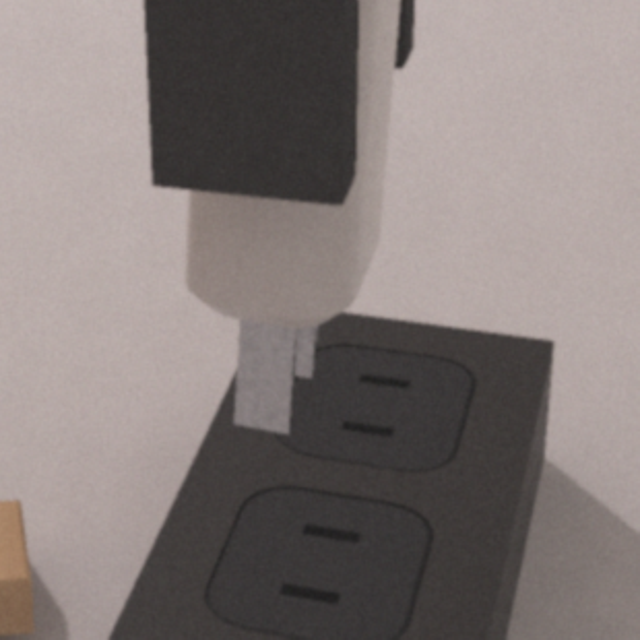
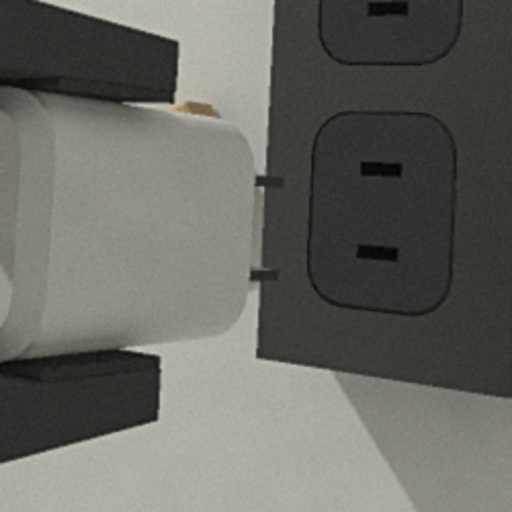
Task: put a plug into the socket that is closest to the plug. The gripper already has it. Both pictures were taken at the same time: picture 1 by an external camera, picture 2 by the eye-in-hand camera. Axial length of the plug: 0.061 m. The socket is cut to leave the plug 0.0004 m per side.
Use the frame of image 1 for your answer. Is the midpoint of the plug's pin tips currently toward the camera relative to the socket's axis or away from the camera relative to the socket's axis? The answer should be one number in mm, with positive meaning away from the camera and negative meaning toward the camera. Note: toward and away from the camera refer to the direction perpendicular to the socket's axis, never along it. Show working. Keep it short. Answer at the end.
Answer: Image 1: tip at (274, 400), socket at (320, 563)
Image 2: tip at (263, 227), socket at (379, 211)
Let g be the gap along the axis, d the offset away from image 1's camera, and s the offset to the right in image 1
s ≈ -6.0 mm
In image 1 it looks 18.4 mm out along the axis: 0.81 g + 0.59 d + 0.01 s = 18.4
In image 2 it looks 2.8 mm across the axis (down is positive): -0.99 d - 0.17 s = 2.8
Solving: g = 24.1 mm, d = -1.8 mm
=> -1.8
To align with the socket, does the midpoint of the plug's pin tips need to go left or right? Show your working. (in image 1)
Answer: Tip at (274, 400), socket at (320, 563)
Gap along the axis ≈ 24.2 mm
Pushed straight in, it lands at (271, 569)
Its miss has a component of 49.3 px left
Scale that way ≈ 8.28 px/mm
Offset = 49.3 / 8.28 = 6.0 mm
=> right
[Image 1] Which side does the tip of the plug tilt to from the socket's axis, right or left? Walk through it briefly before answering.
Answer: Tip at (274, 400)
20 mm back along its center line: (284, 249)
If it were straight, that would be at (277, 249)
The difference has a component of 6.4 px right
At about 8.93 px/mm, that's 6.4 / 8.93 = 0.7 mm
Its back end leans asin(0.7 / 20) = 2° that way, so its tip points left
=> left
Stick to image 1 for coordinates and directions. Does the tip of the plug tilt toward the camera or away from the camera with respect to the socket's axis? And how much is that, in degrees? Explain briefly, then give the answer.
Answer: Tip at (274, 400)
20 mm back along its center line: (284, 249)
If it were straight, that would be at (277, 249)
The difference has a component of 0.0 px toward the camera
At about 4.15 px/mm, that's 0.0 / 4.15 = 0.0 mm
Its back end leans asin(0.0 / 20) = 0° that way
=> 0°
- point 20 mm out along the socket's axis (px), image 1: (325, 424)
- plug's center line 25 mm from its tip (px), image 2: (162, 224)
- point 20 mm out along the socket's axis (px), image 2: (313, 208)
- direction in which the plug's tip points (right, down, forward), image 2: [0.59, 0.11, 0.80]
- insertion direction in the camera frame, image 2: [0.61, 0.11, 0.78]
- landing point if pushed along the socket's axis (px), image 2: (346, 228)
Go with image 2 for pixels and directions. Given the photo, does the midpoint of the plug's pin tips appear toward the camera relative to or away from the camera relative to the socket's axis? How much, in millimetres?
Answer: 5.6 mm away
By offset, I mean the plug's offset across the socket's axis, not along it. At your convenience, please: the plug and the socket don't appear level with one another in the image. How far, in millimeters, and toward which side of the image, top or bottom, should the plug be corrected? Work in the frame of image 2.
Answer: Toward the top, 2.7 mm
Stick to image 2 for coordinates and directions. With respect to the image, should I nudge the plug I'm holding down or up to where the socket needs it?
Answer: up
